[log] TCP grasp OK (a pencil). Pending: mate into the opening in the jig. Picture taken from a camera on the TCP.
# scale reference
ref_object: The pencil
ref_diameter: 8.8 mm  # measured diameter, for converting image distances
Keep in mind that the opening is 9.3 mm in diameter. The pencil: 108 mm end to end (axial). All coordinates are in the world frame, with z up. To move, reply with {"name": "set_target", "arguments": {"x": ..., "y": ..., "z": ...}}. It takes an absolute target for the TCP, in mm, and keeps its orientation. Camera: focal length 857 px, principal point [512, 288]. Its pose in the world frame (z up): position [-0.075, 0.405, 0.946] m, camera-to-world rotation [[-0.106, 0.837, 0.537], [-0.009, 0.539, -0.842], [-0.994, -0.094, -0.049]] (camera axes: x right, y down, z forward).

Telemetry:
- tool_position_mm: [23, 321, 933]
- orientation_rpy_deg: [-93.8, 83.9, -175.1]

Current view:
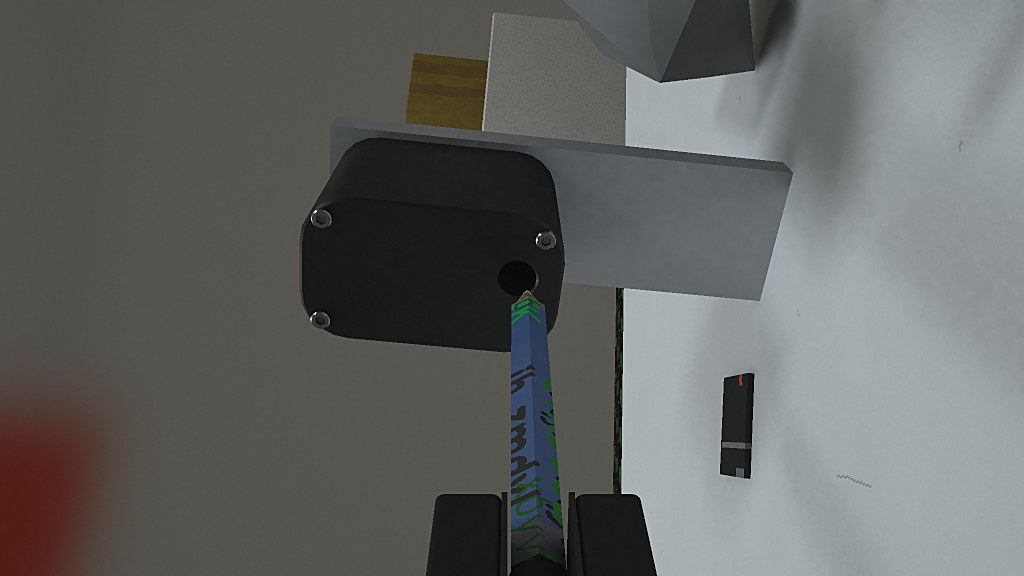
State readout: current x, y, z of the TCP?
[23, 321, 933]
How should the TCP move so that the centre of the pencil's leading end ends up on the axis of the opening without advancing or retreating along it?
{"name": "set_target", "arguments": {"x": 21, "y": 321, "z": 936}}
